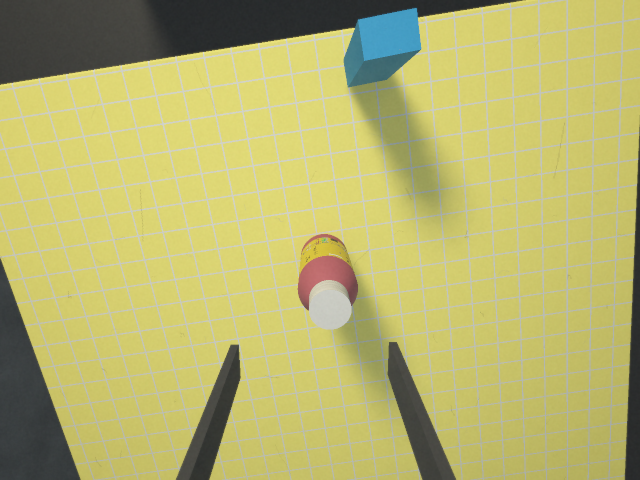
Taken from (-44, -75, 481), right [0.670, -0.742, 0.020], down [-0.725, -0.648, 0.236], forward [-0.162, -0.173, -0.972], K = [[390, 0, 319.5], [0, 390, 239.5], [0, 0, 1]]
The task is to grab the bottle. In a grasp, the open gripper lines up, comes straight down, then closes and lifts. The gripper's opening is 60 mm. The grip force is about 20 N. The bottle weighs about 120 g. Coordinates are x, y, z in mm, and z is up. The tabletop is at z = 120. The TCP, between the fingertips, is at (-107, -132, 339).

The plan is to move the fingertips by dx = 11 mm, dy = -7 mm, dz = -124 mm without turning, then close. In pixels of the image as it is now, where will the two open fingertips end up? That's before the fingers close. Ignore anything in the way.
(288, 262) and (372, 261)

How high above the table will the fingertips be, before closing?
95 mm

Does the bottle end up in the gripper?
No
